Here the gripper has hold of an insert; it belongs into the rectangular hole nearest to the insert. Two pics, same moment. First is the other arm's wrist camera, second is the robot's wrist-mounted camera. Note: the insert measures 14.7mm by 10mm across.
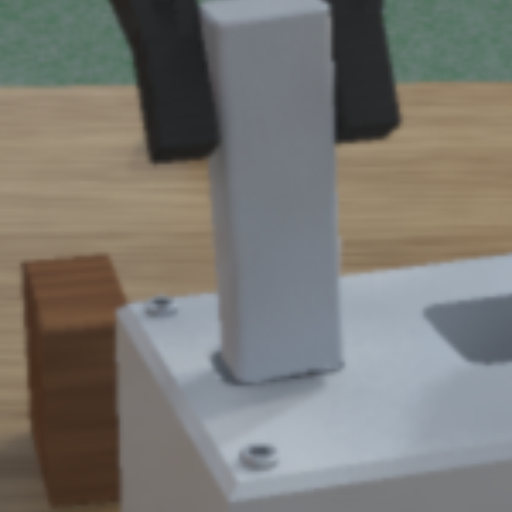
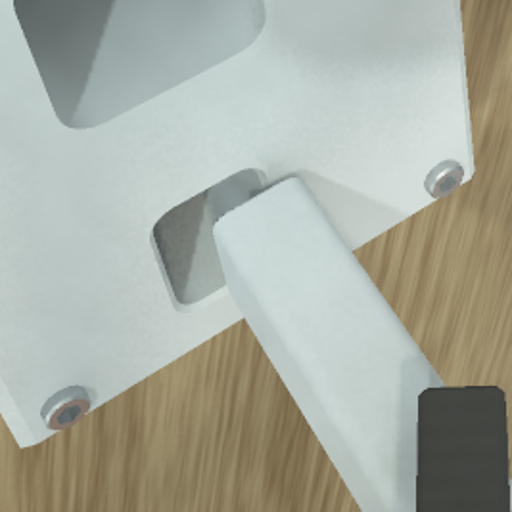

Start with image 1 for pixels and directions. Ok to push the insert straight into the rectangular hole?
No. Tilt the insert's tail end 3 deg right, pivoting on its tip. Shift the insert 1.1 mm left and 3.9 mm farther from the camera. Then slide it straight in.
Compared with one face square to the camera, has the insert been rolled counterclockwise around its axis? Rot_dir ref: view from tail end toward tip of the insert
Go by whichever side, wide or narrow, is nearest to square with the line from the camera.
Yes
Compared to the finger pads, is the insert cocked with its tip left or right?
Right
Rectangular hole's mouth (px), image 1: (274, 359)
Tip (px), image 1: (282, 360)
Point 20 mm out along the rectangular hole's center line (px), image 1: (275, 221)
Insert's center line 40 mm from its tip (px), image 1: (266, 72)
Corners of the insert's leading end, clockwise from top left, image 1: (222, 355), (320, 337), (343, 365), (242, 385)
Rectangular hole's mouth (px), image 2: (219, 242)
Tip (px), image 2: (262, 234)
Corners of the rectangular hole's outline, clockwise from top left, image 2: (150, 224), (257, 164), (281, 257), (183, 316)
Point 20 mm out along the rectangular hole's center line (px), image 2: (316, 393)
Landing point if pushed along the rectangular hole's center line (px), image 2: (255, 222)
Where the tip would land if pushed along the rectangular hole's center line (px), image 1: (282, 372)
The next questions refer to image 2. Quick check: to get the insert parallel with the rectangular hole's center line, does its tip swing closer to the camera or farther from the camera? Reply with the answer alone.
Farther
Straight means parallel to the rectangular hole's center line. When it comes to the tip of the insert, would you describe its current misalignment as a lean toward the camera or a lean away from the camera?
Toward
